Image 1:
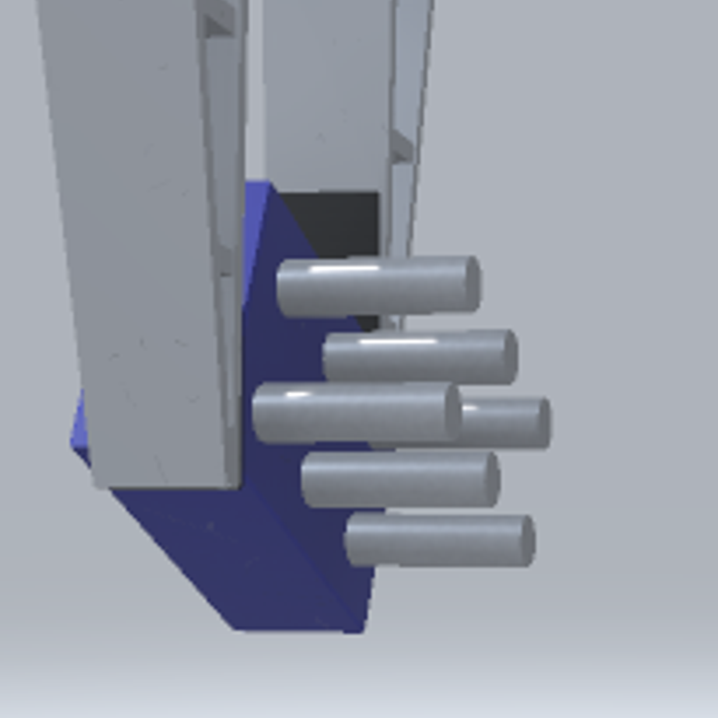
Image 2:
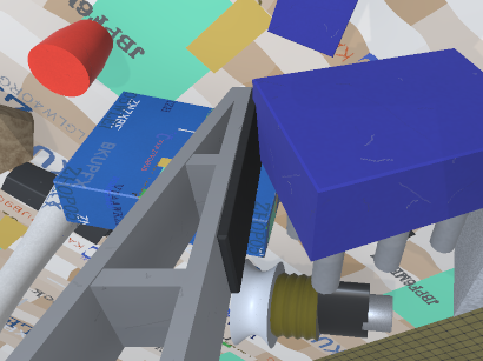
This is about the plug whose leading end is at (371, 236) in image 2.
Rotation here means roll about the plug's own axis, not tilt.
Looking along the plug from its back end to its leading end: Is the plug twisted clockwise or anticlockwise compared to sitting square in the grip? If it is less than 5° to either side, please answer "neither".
anticlockwise
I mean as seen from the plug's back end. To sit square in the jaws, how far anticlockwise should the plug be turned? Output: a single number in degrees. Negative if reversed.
-24.5
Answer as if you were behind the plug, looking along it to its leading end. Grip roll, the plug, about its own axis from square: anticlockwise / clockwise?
anticlockwise
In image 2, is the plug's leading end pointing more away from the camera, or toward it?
away
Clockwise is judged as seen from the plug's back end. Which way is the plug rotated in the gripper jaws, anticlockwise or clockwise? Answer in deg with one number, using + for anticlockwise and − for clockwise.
+24.5
